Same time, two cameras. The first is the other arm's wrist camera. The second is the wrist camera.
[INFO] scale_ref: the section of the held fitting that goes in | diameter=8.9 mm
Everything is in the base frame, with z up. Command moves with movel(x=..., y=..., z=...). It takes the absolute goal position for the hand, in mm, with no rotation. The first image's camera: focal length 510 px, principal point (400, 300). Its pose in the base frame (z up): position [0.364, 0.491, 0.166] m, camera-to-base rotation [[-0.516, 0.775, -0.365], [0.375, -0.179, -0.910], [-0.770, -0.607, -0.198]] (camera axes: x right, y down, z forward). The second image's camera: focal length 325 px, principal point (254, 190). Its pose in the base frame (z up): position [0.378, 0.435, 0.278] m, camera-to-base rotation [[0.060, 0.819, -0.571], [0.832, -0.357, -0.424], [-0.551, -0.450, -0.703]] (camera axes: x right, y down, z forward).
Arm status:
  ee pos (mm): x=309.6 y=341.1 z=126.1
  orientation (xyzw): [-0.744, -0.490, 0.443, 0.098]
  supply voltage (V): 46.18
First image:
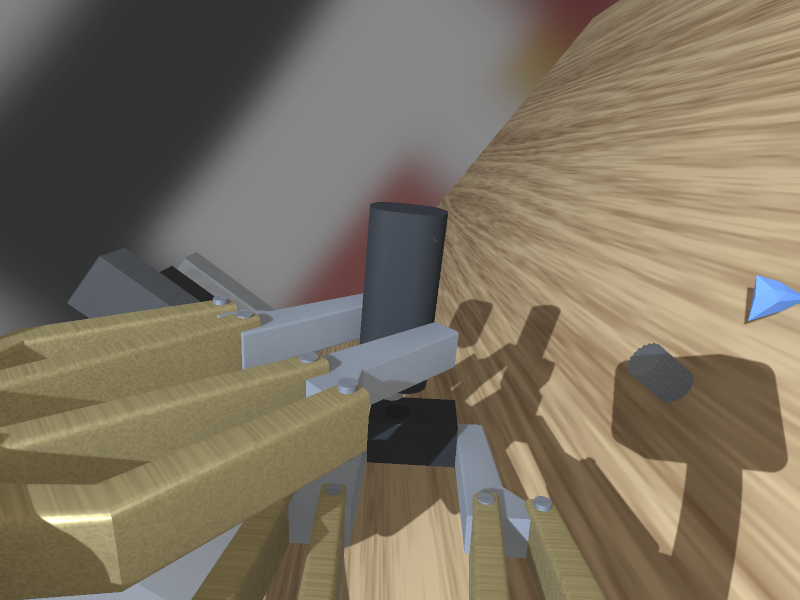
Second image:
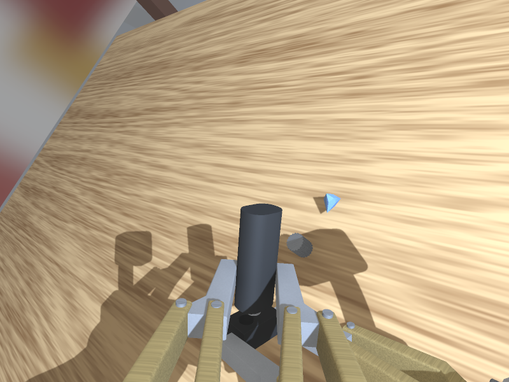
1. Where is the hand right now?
x=309.6 y=341.1 z=126.1
